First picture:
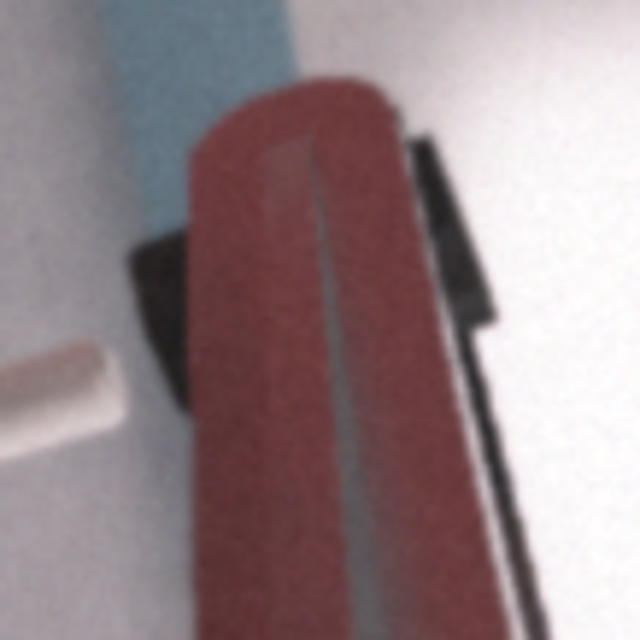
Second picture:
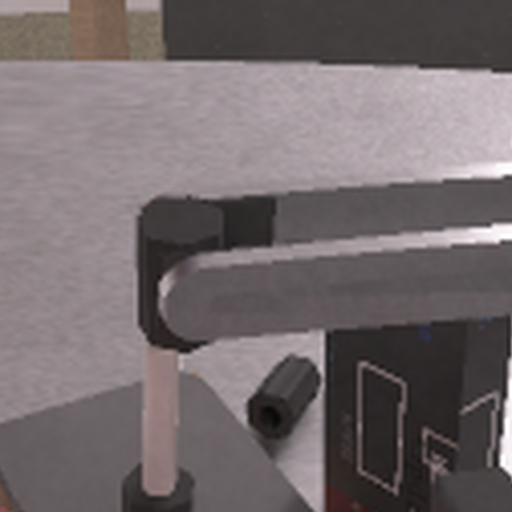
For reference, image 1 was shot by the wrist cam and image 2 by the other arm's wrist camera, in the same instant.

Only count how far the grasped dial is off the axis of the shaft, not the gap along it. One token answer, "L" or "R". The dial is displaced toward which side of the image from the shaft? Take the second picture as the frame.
R
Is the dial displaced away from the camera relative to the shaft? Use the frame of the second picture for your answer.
No
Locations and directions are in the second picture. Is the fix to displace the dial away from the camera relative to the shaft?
Yes
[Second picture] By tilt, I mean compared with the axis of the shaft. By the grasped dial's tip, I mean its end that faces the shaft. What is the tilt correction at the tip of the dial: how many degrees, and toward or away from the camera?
3° toward the camera
